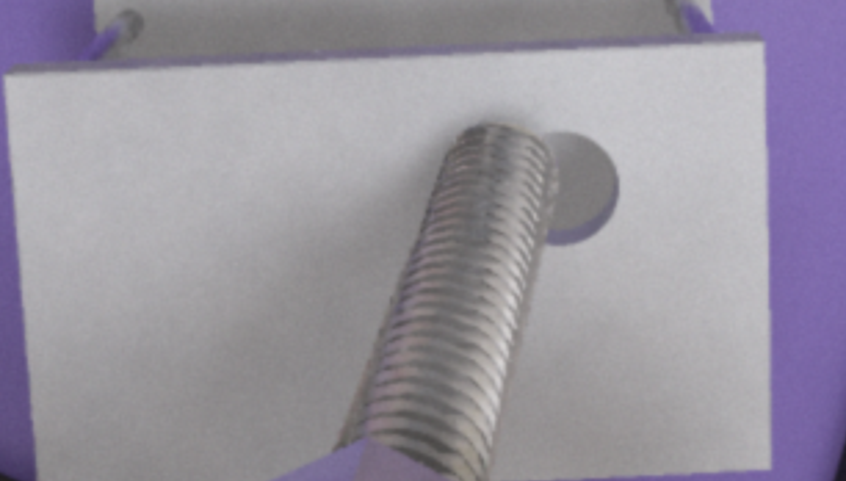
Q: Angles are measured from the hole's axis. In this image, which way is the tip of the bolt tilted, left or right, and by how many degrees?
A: Right, 11.2 degrees
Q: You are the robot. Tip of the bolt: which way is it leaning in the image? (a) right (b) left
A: a
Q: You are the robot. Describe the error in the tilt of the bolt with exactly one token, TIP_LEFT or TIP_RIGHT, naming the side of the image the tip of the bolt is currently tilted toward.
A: TIP_RIGHT
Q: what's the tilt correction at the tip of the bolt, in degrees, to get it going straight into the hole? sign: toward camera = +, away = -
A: -10.6°
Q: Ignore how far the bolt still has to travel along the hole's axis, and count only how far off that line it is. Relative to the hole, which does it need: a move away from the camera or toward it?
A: away
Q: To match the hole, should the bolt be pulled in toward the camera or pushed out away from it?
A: Pushed out
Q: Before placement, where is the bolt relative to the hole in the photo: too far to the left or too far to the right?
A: It's too far to the left.
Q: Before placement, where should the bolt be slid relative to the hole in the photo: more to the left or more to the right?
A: It should be slid more to the right.
